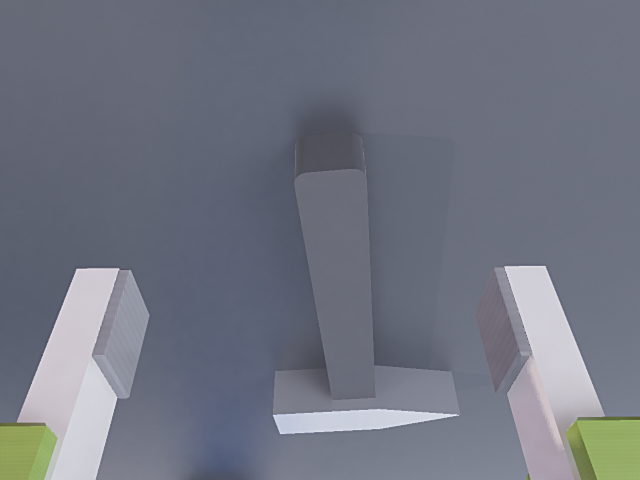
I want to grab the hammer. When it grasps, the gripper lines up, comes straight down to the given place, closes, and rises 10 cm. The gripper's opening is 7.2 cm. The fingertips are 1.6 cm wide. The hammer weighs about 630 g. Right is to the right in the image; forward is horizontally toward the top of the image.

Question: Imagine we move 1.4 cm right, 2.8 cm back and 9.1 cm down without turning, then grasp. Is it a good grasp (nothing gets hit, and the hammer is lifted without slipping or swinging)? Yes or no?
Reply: No

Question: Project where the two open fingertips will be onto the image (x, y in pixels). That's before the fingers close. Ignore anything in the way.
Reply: [253, 140] and [447, 139]

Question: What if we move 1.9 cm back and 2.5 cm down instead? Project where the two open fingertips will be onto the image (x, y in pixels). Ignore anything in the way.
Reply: [179, 258] and [446, 257]

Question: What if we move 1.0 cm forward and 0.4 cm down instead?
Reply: [132, 244] and [489, 242]

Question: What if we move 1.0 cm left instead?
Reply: [91, 293] and [433, 290]

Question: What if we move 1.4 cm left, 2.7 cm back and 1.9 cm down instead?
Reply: [129, 297] and [392, 295]

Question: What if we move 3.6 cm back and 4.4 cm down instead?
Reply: [200, 249] and [425, 248]

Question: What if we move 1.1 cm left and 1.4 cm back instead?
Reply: [106, 328] and [419, 326]

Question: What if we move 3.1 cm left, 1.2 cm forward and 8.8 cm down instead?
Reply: [93, 38] and [328, 38]

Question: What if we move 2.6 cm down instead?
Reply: [164, 206] and [458, 205]
